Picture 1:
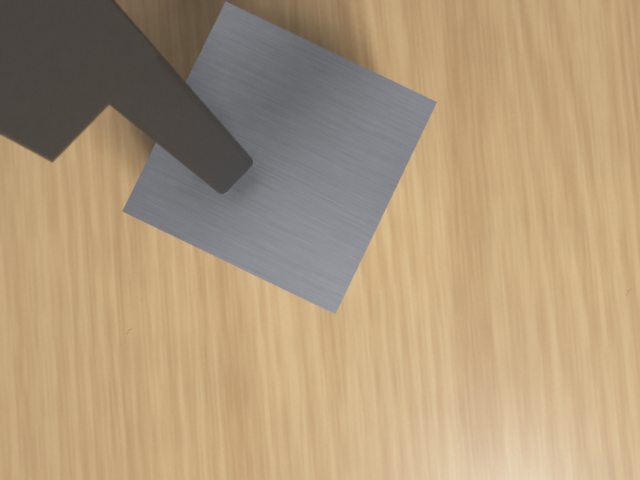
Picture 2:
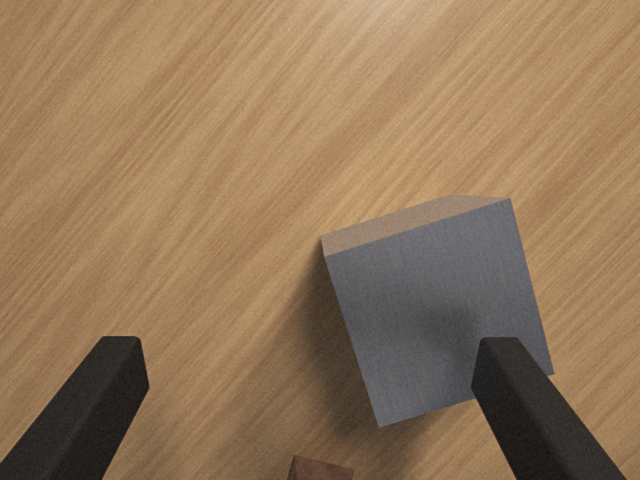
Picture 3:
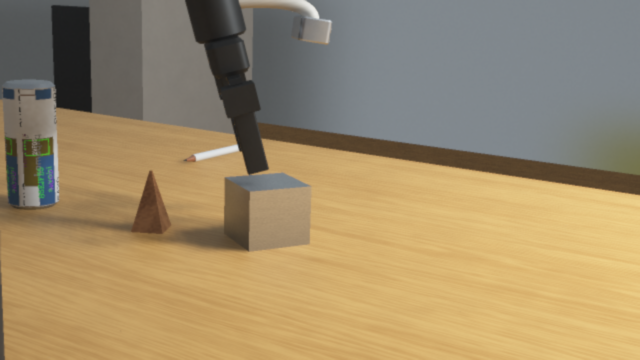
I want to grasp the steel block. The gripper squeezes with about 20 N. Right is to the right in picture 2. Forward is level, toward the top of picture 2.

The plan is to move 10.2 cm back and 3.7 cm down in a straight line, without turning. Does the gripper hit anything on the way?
No
